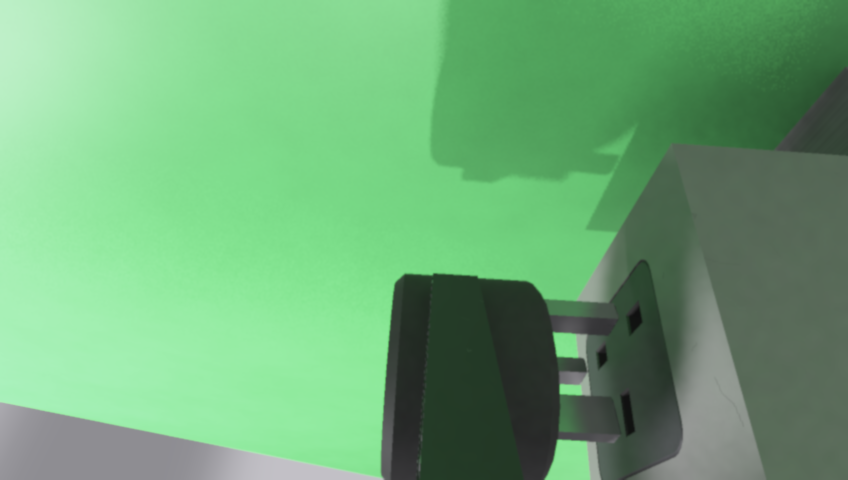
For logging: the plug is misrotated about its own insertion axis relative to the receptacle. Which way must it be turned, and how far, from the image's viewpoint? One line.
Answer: clockwise 10.1 degrees
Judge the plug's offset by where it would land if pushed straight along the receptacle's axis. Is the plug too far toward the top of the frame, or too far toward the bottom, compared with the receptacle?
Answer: Too far toward the bottom
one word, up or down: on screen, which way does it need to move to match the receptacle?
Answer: up
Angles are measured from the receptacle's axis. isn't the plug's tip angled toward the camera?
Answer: no
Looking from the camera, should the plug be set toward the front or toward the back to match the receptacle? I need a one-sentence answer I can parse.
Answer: It should be set toward the back.
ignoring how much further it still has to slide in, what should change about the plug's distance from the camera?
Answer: make it farther
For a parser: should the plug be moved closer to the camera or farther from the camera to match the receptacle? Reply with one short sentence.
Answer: It should be moved farther from the camera.
